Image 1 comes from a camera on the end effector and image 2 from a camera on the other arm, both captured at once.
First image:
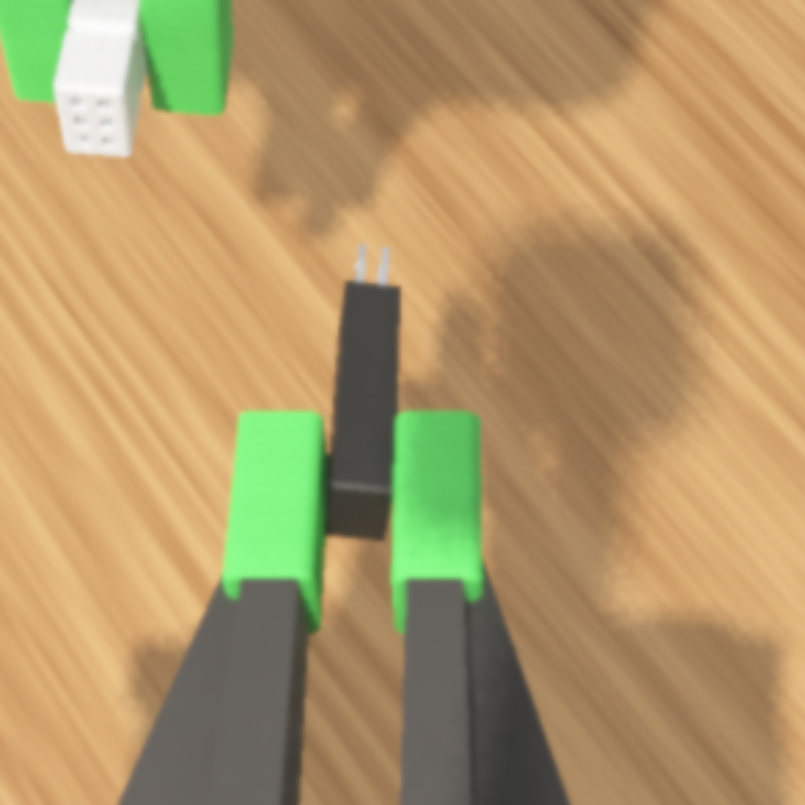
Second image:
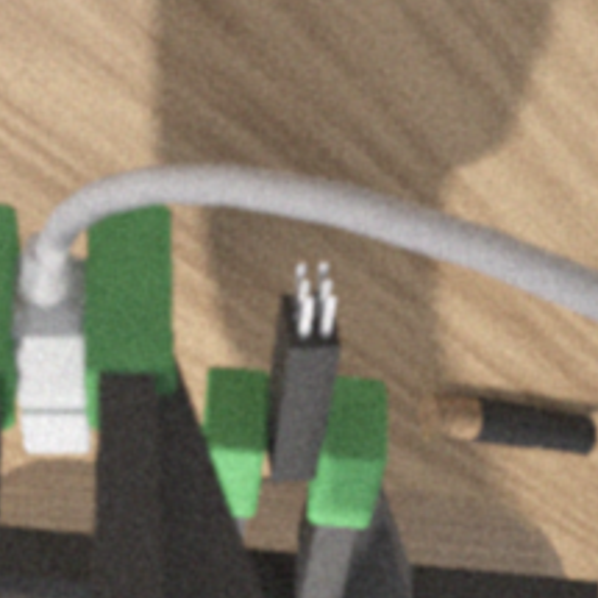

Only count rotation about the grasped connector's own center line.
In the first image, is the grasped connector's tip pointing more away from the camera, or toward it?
Away
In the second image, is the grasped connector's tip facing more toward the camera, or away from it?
Toward
